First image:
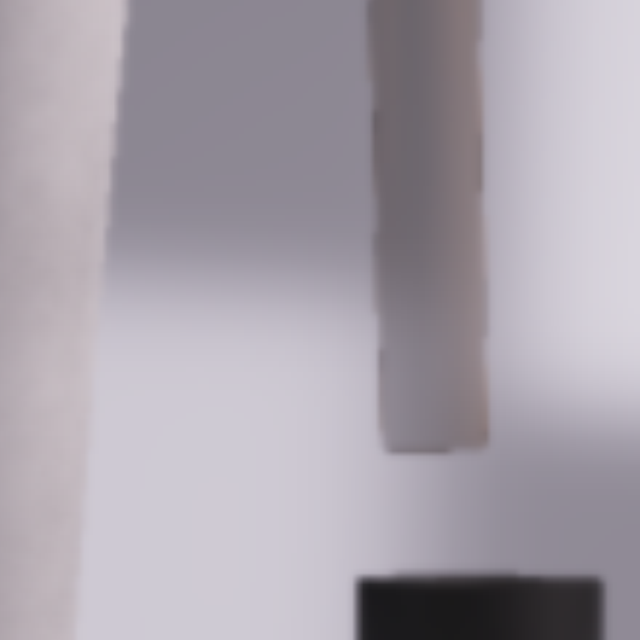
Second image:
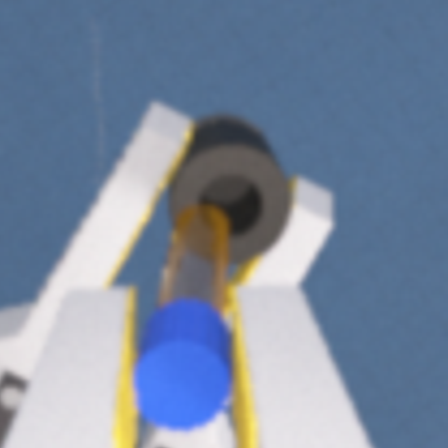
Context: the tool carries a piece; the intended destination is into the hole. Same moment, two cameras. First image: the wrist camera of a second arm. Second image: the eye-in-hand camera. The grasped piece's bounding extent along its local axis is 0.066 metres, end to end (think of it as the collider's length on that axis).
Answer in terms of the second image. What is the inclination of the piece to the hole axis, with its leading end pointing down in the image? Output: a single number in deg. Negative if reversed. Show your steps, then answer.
Leading end at (201, 229)
50 mm back along its center line: (187, 336)
If it were straight, that would be at (210, 316)
The difference has a component of 20.1 px down in the image
At about 7.5 px/mm, that's 20.1 / 7.5 = 2.7 mm
Its tail end leans asin(2.7 / 50) = 3° that way, so its leading end points up in the image
So: -3
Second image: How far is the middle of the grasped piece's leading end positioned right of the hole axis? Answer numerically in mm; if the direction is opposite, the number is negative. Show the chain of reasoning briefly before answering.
Leading end at (201, 229), hole at (230, 205)
Gap along the axis ≈ 10.6 mm
Pushed straight in, it lands at (199, 215)
Its miss has a component of 31.3 px left
Scale that way ≈ 5.78 px/mm
Offset = 31.3 / 5.78 = 5.4 mm
So: -5.4
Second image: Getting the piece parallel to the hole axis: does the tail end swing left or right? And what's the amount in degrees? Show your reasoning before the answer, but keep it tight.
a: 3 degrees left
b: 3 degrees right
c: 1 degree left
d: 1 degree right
Leading end at (201, 229)
50 mm back along its center line: (187, 336)
If it were straight, that would be at (210, 316)
The difference has a component of 22.9 px left
At about 7.88 px/mm, that's 22.9 / 7.88 = 2.9 mm
Its tail end leans asin(2.9 / 50) = 3° that way, so its leading end points right
So: b
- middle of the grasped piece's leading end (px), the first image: (434, 451)
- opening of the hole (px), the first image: (480, 576)
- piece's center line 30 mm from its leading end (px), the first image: (426, 89)
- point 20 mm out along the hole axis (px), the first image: (481, 346)
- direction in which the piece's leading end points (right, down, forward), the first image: [0.02, 1.00, 0.08]
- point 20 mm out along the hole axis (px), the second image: (236, 231)
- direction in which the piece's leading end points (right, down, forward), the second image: [0.02, -0.24, 0.97]
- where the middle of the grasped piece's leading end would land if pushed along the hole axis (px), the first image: (433, 577)
